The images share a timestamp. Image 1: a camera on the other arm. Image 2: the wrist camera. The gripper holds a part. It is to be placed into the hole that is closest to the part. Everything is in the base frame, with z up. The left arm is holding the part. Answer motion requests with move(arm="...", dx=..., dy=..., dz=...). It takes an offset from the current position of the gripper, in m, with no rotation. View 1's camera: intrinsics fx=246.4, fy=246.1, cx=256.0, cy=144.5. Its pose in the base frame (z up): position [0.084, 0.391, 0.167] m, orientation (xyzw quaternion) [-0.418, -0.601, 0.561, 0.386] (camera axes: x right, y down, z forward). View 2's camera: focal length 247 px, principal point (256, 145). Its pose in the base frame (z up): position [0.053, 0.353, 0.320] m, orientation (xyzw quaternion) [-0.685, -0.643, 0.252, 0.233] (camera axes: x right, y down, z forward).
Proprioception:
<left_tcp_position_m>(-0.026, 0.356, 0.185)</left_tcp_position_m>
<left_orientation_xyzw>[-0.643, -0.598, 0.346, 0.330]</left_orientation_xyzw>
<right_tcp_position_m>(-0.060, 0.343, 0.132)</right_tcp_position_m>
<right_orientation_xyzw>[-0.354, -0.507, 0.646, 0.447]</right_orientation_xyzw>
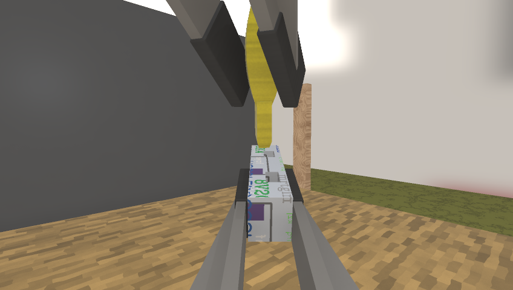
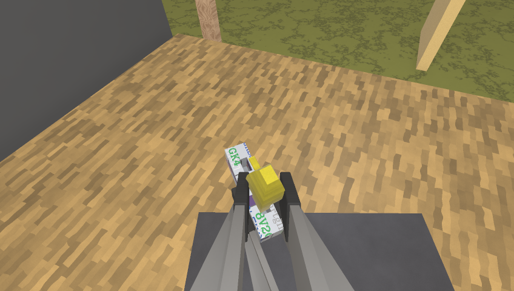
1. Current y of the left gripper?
0.356 m
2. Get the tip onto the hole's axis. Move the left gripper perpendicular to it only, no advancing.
move(arm="left", dx=-0.004, dy=0.004, dz=0.000)
